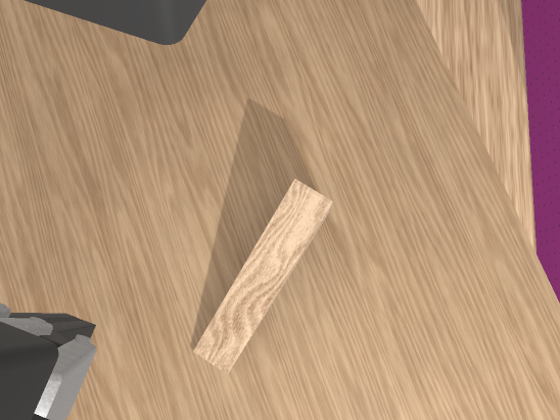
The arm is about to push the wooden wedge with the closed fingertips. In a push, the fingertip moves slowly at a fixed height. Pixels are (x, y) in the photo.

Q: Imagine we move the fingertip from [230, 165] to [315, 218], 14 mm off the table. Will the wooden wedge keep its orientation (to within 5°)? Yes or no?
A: No
